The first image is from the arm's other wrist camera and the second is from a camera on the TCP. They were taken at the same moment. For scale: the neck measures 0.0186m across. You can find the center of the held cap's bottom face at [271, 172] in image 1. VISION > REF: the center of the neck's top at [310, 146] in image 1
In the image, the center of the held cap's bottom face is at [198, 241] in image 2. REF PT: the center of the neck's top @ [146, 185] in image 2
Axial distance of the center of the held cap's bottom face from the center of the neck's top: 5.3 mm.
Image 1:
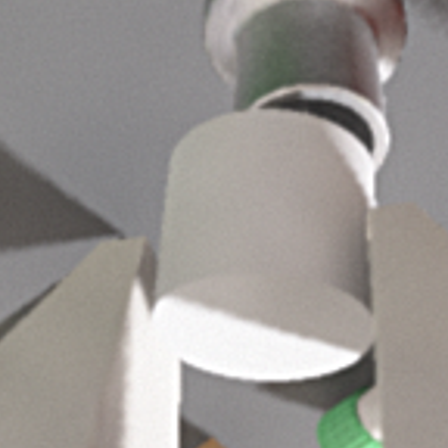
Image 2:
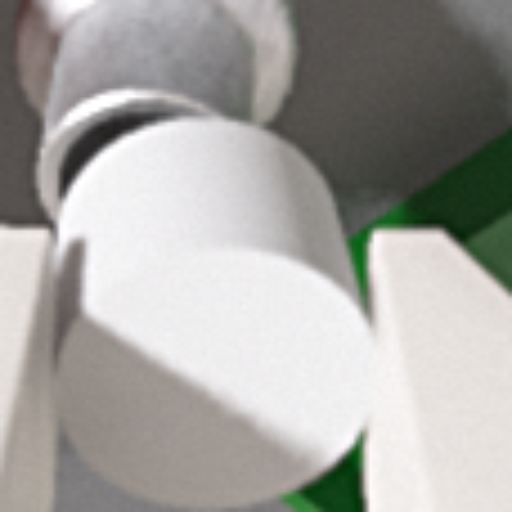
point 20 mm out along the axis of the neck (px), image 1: [317, 275]
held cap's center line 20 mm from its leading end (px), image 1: [264, 324]
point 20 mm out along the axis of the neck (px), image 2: [137, 342]
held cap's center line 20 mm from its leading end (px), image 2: [216, 380]
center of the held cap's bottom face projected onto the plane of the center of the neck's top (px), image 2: [198, 203]
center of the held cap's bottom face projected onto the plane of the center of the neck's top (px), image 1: [271, 140]

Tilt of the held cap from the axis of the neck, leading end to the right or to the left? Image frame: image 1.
right

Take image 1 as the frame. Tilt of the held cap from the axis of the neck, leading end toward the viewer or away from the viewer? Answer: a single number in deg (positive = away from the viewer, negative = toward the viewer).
-8.5

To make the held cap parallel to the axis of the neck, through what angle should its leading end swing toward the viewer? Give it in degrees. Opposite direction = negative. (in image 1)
-8.5

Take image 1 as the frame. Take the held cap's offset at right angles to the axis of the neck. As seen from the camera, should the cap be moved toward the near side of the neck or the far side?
far

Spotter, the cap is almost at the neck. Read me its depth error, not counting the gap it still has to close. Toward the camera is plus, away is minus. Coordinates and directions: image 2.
-2 mm
